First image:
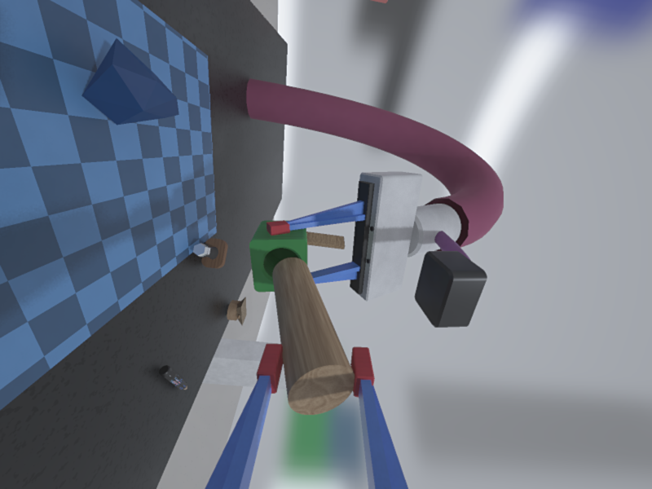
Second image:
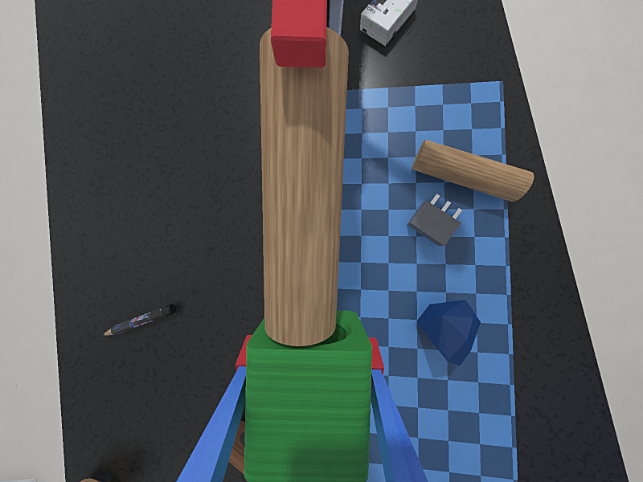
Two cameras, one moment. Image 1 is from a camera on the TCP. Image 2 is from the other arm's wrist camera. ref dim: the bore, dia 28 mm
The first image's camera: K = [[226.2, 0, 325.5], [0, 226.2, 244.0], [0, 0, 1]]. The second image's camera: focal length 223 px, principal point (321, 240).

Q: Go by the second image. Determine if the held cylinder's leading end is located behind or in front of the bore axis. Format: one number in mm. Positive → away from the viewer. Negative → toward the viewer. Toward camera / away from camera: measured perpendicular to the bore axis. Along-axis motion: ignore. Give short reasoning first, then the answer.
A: The second image: tip at (300, 323), bore at (314, 326)
The first image: tip at (291, 273), bore at (281, 265)
Let g be the gap along the axis, d the offset away from the second image's camera, and s the offset to the right in the second image
s ≈ -5.5 mm
In the second image it looks 1.3 mm out along the axis: 0.93 g + 0.38 d + 0.01 s = 1.3
In the first image it looks 7.9 mm across the axis (right is positive): -0.97 d - 0.23 s = 7.9
Solving: g = 4.3 mm, d = -6.8 mm
Final answer: -6.8

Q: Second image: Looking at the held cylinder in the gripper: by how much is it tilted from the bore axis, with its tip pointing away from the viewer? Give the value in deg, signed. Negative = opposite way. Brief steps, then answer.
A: Tip at (300, 323)
50 mm back along its center line: (302, 194)
If it were straight, that would be at (303, 196)
The difference has a component of 4.2 px toward the viewer
At about 0.49 px/mm, that's 4.2 / 0.49 = 8.6 mm
Its back end leans asin(8.6 / 50) = 10° that way, so its tip points away from the viewer
Final answer: 10

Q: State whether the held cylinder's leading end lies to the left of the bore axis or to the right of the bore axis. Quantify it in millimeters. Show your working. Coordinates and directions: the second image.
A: Tip at (300, 323), bore at (314, 326)
Gap along the axis ≈ 4.2 mm
Pushed straight in, it lands at (300, 333)
Its miss has a component of 13.3 px to the left
Scale that way ≈ 2.42 px/mm
Offset = 13.3 / 2.42 = 5.5 mm
Final answer: left, 5.5 mm
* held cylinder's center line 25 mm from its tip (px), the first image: (296, 292)
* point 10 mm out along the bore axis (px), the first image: (280, 272)
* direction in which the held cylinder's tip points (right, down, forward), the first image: [-0.27, -0.38, 0.88]
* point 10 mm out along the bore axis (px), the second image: (314, 303)
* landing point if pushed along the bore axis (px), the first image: (291, 271)

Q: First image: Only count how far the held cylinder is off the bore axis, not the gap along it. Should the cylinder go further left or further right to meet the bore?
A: left
